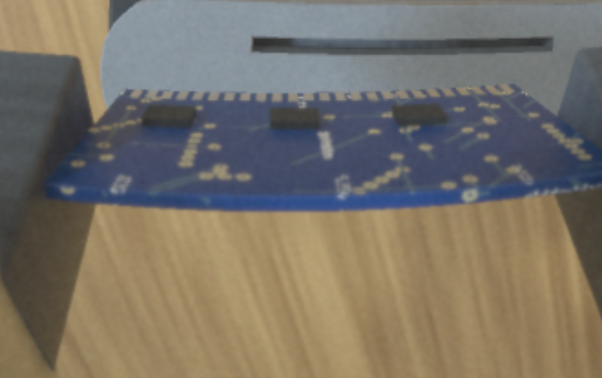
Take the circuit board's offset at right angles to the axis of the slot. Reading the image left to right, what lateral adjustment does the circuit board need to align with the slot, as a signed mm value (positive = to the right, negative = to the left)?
+17 mm
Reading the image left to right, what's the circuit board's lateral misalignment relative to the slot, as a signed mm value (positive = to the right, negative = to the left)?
-17 mm
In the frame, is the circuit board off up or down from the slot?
down
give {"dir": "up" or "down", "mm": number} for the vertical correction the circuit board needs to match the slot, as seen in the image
{"dir": "up", "mm": 1}
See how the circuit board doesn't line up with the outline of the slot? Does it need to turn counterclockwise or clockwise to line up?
clockwise
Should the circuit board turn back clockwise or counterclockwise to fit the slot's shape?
clockwise
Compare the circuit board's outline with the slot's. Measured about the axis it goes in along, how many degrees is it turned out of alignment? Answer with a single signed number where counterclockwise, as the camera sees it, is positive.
+2 degrees
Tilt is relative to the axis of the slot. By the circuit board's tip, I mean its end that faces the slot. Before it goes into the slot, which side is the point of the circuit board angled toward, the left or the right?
It's angled toward the right.
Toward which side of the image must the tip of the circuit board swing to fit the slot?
Left
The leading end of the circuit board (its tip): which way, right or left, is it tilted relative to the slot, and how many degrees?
Right, 2°
